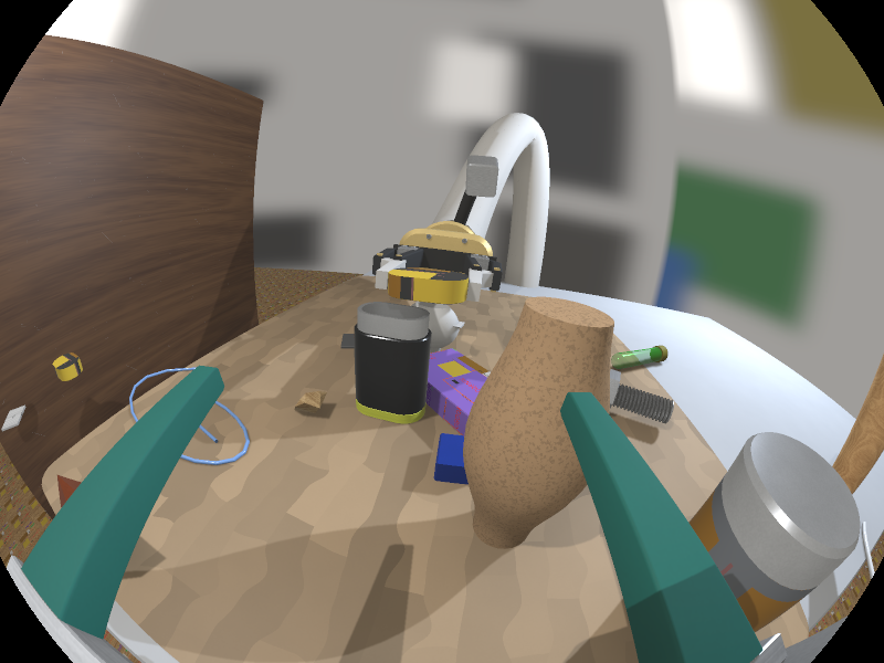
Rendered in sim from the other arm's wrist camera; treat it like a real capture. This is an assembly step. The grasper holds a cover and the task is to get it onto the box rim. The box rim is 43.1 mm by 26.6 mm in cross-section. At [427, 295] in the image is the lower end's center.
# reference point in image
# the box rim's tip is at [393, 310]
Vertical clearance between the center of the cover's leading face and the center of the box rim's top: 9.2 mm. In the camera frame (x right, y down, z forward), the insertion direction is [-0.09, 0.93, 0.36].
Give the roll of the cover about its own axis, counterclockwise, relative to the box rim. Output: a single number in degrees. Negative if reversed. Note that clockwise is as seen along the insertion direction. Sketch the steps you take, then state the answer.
Across its lower end, its midline runs from [390, 291] to [466, 300]
Matched to the box rim, that would run from [390, 291] to [466, 299]
So it's rolled about 2° clockwise
Answer: -2
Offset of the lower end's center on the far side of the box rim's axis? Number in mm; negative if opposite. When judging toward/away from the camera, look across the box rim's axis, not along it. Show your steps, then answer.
Lower end at [427, 295], box rim at [393, 310]
Gap along the axis ≈ 9.2 mm
Pushed straight on, it lands at [426, 309]
Its miss has a component of 2.5 px away from the camera
Scale that way ≈ 0.51 px/mm
Offset = 2.5 / 0.51 = 4.9 mm
Answer: 4.9
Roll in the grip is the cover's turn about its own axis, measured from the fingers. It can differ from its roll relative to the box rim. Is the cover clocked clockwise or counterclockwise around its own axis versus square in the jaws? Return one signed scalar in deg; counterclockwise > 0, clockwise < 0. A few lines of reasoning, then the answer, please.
Across its lower end, its midline runs from [390, 291] to [466, 300]
Square in the fingers, that would run from [388, 292] to [466, 298]
So it's rolled about 8° clockwise
Answer: -8
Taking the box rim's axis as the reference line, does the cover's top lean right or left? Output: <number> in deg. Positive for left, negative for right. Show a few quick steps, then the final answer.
Lower end at [427, 295]
10 mm back along its center line: [428, 278]
If it were straight, that would be at [428, 278]
The difference has a component of 0.5 px left
At about 1.7 px/mm, that's 0.5 / 1.7 = 0.3 mm
Its top leans asin(0.3 / 10) = 2° that way, so its lower end points right
Answer: 2
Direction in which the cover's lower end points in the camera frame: [-0.06, 0.93, 0.36]
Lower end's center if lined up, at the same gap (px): [393, 295]
